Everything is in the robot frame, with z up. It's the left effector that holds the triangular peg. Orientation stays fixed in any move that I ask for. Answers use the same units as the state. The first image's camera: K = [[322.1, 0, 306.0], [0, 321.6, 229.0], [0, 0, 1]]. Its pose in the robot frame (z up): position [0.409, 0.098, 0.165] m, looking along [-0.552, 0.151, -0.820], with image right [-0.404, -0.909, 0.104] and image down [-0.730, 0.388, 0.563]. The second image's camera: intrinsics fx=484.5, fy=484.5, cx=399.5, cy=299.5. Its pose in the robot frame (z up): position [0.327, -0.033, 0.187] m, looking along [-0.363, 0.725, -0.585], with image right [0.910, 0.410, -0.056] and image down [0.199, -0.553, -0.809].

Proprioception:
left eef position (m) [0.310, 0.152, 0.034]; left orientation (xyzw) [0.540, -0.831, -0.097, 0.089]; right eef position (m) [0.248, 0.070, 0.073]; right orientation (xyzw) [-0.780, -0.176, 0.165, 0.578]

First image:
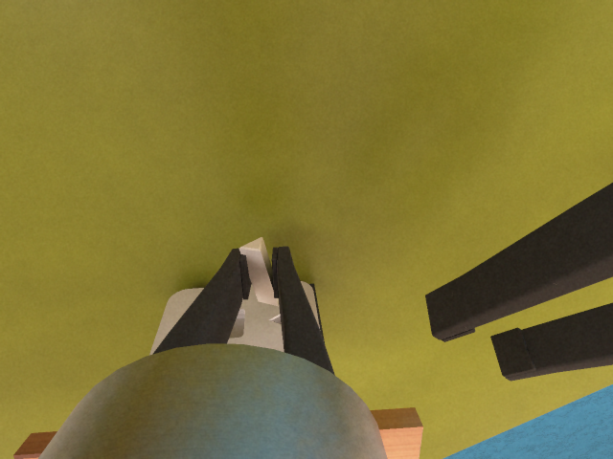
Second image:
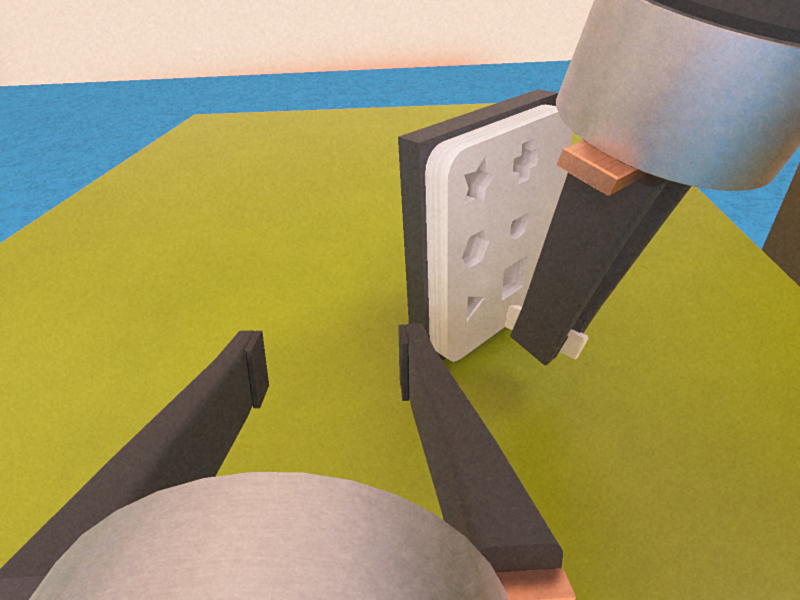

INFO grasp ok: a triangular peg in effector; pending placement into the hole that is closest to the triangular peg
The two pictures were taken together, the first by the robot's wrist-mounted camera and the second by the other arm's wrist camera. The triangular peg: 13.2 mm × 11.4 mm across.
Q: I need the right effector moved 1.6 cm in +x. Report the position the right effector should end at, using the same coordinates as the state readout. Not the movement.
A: [0.264, 0.070, 0.073]
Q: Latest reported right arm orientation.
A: [-0.780, -0.176, 0.165, 0.578]
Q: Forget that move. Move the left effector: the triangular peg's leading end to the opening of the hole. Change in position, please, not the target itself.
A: [-0.019, 0.001, -0.001]
